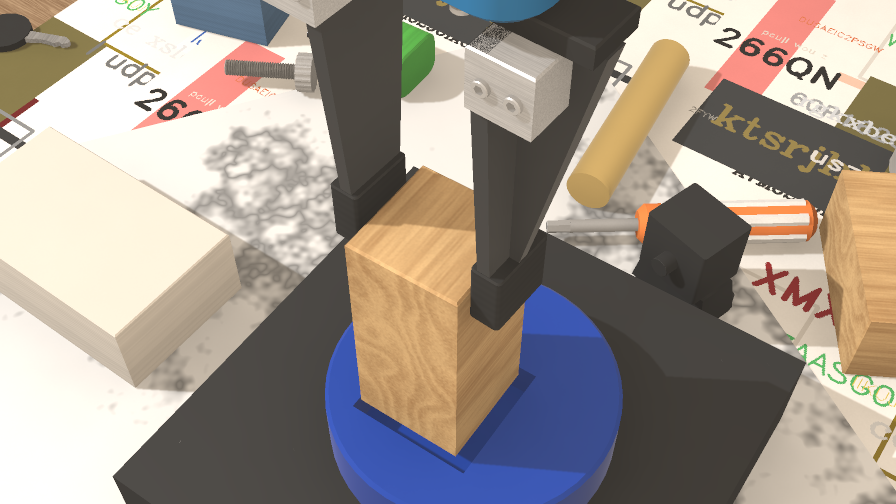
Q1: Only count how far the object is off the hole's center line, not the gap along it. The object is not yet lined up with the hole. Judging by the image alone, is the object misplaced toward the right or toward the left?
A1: Toward the left
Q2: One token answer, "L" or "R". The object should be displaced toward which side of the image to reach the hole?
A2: R
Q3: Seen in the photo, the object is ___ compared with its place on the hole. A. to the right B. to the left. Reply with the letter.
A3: B
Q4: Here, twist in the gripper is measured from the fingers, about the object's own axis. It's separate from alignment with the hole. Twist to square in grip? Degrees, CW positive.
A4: +3°
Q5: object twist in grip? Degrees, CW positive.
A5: -3°
